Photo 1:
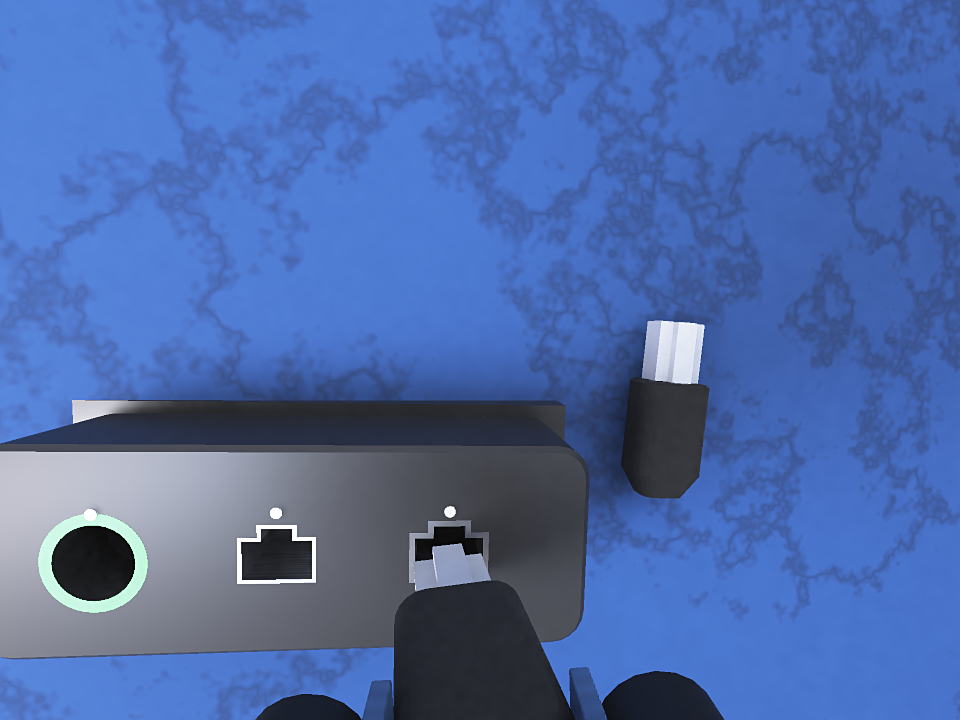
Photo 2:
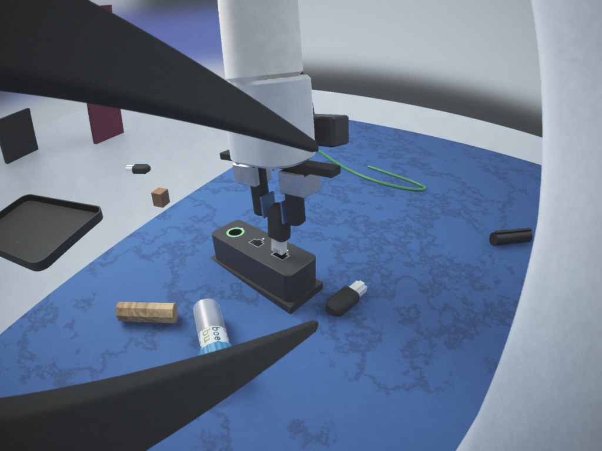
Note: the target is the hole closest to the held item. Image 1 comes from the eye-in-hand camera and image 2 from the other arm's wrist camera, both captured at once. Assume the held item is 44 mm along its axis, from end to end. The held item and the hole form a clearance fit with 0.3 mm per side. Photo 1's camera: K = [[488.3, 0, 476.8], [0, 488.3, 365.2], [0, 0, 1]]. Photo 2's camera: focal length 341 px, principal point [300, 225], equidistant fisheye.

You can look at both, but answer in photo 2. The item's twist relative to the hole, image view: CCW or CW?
CCW
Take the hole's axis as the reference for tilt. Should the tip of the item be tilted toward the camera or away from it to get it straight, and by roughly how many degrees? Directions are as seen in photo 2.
Toward the camera, 3°
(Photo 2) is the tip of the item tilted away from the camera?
yes
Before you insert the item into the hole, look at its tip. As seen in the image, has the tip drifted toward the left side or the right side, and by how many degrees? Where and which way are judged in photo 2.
The left side, 3 degrees
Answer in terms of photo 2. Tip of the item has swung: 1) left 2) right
1
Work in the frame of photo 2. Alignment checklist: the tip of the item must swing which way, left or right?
right
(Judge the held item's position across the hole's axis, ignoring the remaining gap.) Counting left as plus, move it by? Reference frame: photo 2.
-0.8 mm
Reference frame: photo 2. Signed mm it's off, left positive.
0.8 mm
